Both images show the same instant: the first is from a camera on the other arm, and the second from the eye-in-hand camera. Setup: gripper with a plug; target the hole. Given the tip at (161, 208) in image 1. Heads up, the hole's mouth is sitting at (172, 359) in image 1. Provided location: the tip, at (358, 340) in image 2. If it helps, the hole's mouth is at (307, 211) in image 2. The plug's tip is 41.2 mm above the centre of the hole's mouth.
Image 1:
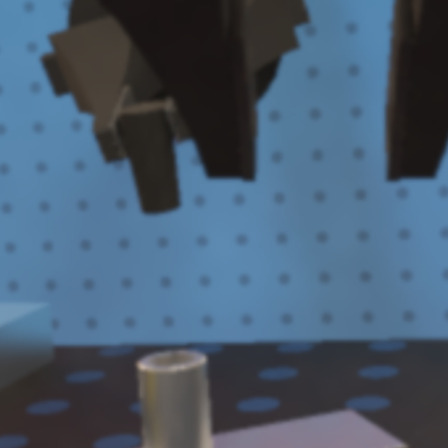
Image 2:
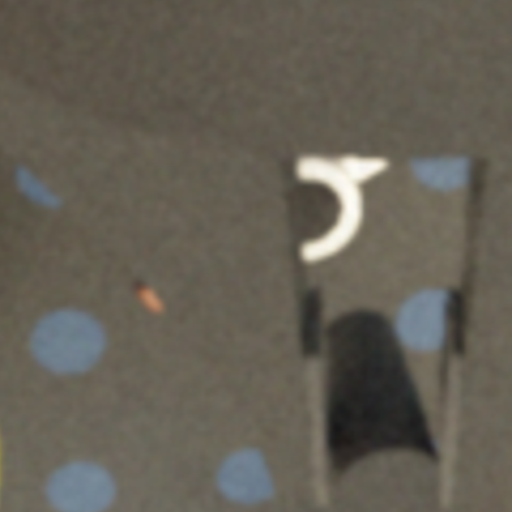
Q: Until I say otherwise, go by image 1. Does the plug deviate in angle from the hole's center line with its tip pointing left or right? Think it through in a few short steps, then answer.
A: Tip at (161, 208)
20 mm back along its center line: (148, 135)
If it were straight, that would be at (156, 133)
The difference has a component of 7.5 px left
At about 3.82 px/mm, that's 7.5 / 3.82 = 2.0 mm
Its rear end leans asin(2.0 / 20) = 6° that way, so its tip points right
So: Right
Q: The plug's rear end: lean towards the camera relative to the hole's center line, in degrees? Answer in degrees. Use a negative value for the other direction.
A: 8
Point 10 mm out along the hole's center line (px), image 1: (169, 323)
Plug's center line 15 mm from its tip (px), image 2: (375, 415)
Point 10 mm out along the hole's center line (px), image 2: (318, 238)
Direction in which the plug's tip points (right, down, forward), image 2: [-0.16, -0.72, 0.68]
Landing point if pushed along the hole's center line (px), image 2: (307, 212)
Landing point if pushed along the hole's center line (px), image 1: (171, 359)
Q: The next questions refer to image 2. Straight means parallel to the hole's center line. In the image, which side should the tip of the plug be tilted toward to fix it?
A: Left
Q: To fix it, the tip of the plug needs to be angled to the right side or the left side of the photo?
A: It needs to be angled to the left side.
